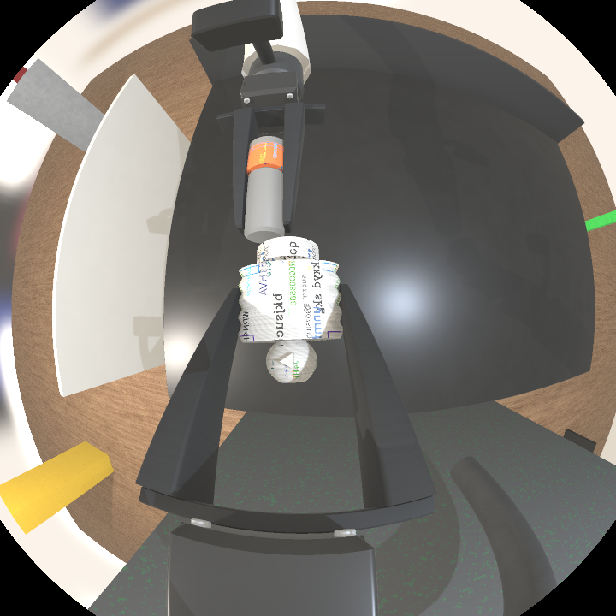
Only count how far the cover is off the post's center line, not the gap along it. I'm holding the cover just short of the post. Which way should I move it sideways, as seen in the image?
Left.
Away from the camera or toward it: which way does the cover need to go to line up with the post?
away
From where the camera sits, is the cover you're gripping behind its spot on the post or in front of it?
In front
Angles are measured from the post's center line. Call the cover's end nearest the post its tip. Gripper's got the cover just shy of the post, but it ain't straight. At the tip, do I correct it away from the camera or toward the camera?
Toward
